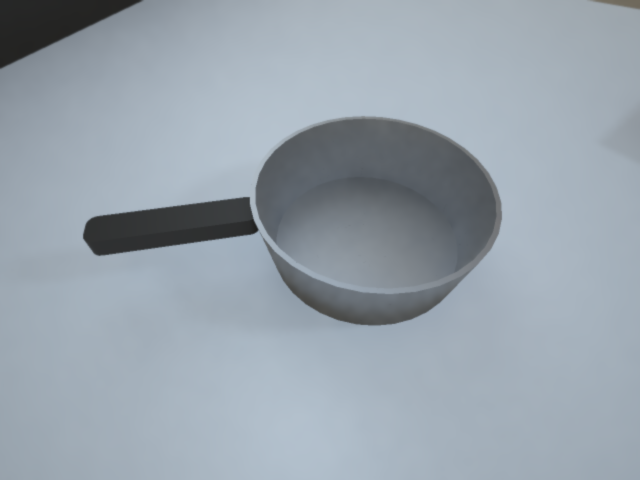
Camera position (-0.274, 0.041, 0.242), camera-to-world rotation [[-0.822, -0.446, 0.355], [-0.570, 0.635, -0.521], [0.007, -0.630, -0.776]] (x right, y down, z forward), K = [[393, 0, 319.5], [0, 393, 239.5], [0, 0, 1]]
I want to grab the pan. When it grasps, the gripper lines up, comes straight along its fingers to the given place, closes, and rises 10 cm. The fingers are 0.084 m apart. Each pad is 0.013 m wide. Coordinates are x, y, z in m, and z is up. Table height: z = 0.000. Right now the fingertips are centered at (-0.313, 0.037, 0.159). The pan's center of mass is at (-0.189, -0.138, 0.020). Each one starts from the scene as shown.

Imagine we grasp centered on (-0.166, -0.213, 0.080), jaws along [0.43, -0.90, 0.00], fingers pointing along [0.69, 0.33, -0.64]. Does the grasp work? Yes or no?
No

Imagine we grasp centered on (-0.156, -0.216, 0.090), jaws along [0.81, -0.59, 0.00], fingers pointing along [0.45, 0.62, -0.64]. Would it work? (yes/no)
no
